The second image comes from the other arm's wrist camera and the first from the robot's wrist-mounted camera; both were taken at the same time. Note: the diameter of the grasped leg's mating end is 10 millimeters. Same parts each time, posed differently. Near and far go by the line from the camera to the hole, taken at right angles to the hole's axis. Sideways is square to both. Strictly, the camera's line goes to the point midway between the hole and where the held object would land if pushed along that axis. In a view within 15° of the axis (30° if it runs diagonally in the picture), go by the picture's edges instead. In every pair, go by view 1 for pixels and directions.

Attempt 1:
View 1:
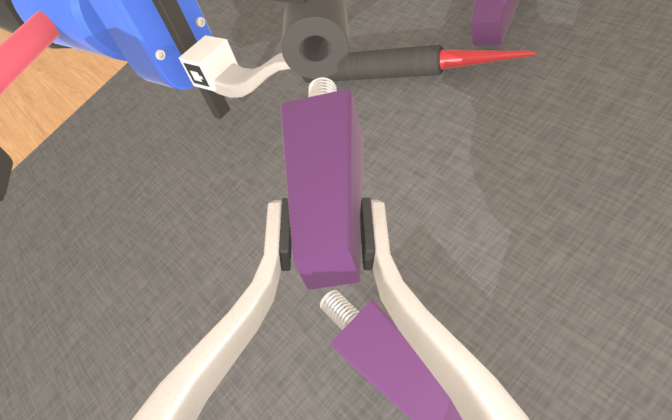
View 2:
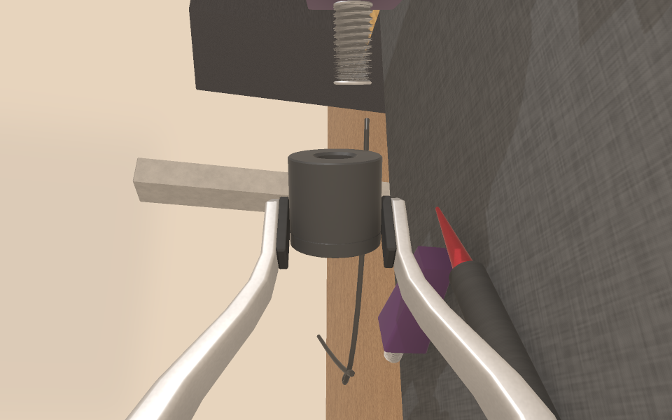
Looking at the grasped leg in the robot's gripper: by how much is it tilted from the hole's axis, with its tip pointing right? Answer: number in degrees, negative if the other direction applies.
-0.5
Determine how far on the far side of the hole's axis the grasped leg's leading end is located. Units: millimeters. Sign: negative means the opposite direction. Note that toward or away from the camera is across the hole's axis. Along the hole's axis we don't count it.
4
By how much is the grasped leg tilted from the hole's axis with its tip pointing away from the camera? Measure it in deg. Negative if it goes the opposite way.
0.0
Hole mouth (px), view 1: (315, 50)
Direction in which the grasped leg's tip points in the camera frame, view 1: [-0.03, -0.76, 0.65]

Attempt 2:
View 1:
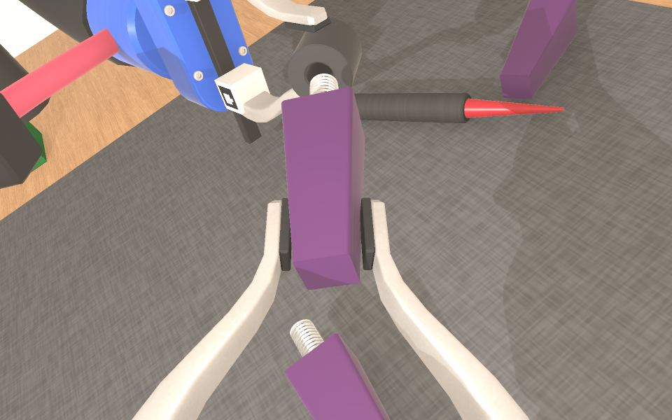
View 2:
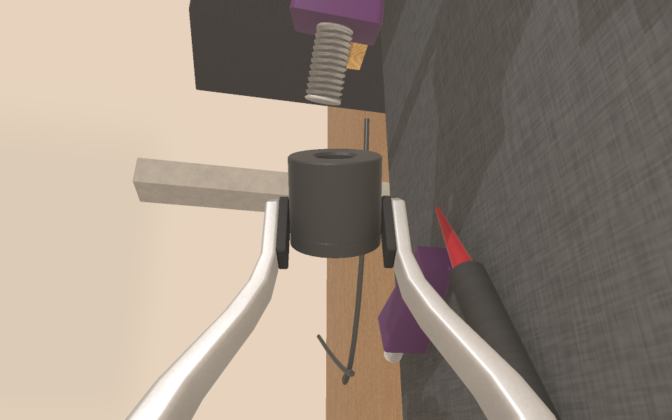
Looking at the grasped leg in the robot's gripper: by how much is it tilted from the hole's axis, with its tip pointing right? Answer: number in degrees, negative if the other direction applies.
-13.7
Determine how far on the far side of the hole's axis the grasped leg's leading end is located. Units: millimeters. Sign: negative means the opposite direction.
-6
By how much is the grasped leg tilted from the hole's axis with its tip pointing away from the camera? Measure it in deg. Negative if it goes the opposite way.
-3.3
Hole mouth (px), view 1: (319, 76)
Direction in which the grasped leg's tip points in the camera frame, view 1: [-0.03, -0.78, 0.63]

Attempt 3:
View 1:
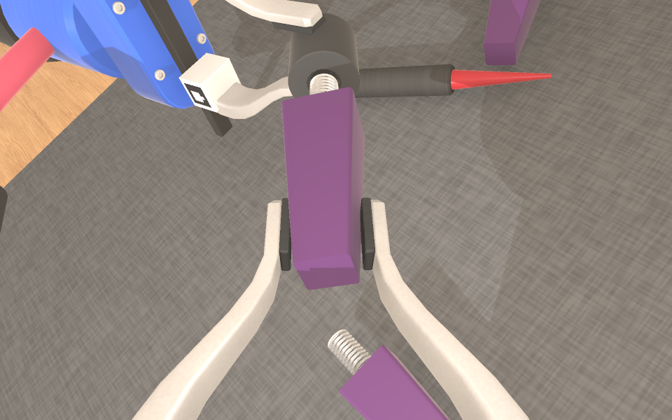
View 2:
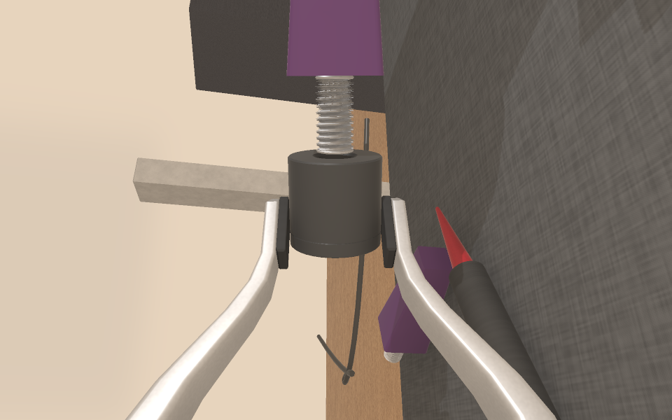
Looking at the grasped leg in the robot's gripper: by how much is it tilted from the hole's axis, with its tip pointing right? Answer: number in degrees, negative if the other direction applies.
0.0
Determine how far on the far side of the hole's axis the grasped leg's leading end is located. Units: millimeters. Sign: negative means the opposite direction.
0
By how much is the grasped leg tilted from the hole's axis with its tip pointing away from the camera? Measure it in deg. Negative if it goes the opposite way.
0.0
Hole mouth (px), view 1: (324, 83)
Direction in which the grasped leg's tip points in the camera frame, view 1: [-0.03, -0.78, 0.63]

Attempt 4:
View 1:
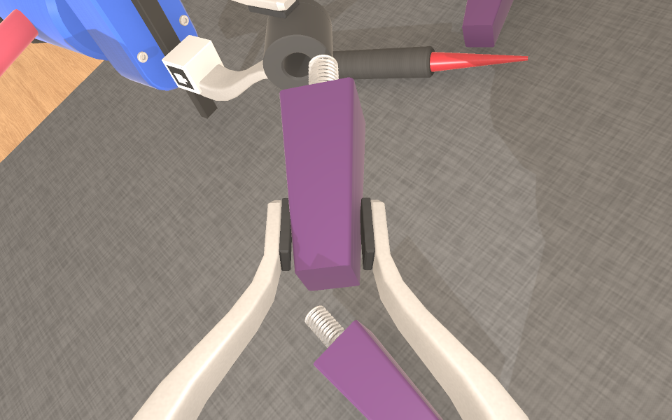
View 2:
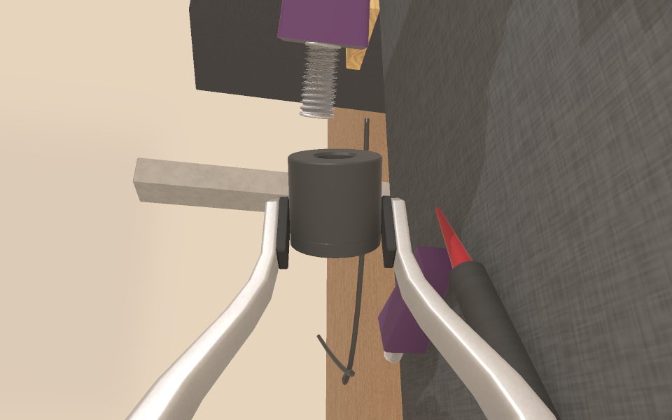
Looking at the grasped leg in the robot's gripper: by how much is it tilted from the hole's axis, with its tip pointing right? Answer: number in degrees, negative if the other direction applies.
-0.5
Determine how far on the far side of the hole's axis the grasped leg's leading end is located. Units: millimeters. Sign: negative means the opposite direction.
-7
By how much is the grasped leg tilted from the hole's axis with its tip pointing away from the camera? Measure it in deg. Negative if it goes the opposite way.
-6.3
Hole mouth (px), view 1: (298, 66)
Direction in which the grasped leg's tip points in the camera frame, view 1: [-0.03, -0.86, 0.50]
